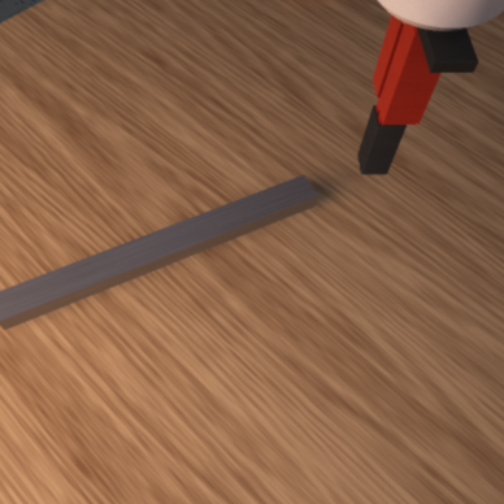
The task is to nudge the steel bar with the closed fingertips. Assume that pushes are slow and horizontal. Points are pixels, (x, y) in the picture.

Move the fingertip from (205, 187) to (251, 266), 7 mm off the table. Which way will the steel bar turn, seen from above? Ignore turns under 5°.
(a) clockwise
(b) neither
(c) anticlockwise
a
